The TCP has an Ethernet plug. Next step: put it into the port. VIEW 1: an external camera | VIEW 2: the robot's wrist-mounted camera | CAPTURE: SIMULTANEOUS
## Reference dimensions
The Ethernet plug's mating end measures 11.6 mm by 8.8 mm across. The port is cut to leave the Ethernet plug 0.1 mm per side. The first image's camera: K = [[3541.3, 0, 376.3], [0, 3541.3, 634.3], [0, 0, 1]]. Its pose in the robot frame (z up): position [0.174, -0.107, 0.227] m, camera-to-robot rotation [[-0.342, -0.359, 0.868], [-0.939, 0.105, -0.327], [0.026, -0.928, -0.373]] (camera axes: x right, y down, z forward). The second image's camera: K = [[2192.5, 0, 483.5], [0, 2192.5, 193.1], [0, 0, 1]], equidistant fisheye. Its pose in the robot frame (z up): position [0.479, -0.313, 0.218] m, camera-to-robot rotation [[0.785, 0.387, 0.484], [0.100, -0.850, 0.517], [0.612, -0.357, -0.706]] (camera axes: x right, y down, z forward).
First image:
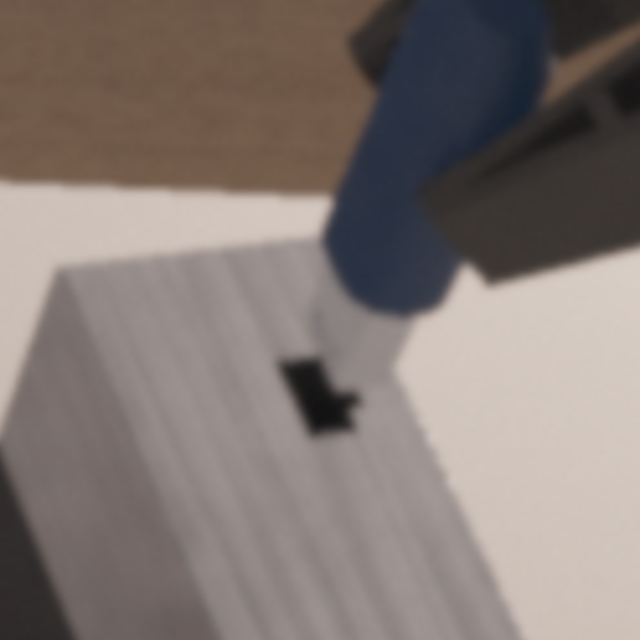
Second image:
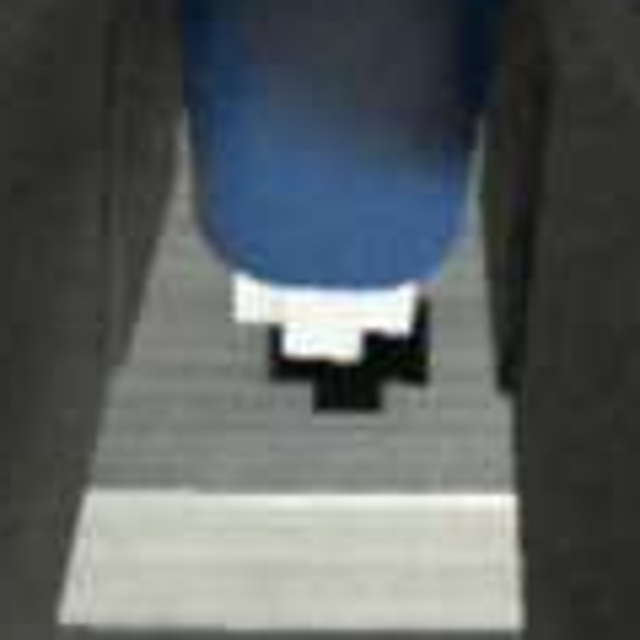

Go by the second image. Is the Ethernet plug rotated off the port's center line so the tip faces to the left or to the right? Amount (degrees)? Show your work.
Tip at (325, 281)
30 mm back along its center line: (335, 78)
If it were straight, that would be at (314, 64)
The difference has a component of 20.4 px to the right
At about 17.73 px/mm, that's 20.4 / 17.73 = 1.2 mm
Its back end leans asin(1.2 / 30) = 2° that way, so its tip points to the left
=> left, 2°

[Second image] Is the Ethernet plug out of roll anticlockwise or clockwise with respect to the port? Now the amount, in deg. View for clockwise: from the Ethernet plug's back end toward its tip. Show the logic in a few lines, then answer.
Across its tip, its midline runs from (241, 276) to (410, 287)
Matched to the port, that would run from (241, 279) to (410, 283)
So it's rolled about 3° clockwise
=> clockwise, 3°

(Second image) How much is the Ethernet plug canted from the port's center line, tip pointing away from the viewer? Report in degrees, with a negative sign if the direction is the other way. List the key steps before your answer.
Tip at (325, 281)
30 mm back along its center line: (335, 78)
If it were straight, that would be at (314, 64)
The difference has a component of 14.0 px toward the viewer
At about 15.42 px/mm, that's 14.0 / 15.42 = 0.9 mm
Its back end leans asin(0.9 / 30) = 2° that way, so its tip points away from the viewer
=> 2

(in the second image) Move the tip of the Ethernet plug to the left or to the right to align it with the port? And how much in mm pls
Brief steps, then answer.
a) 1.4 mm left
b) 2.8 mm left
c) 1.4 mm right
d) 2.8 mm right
Tip at (325, 281), port at (348, 341)
Gap along the axis ≈ 10.2 mm
Pushed straight in, it lands at (329, 339)
Its miss has a component of 19.4 px to the left
Scale that way ≈ 13.71 px/mm
Offset = 19.4 / 13.71 = 1.4 mm
=> c
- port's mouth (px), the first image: (316, 396)
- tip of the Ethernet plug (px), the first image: (344, 352)
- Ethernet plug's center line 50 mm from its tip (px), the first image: (483, 43)
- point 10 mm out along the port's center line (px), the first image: (340, 343)
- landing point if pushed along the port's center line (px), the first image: (319, 405)

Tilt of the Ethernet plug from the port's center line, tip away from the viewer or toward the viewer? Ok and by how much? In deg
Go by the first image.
toward, 3°

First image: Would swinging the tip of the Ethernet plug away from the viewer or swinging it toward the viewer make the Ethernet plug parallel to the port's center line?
away
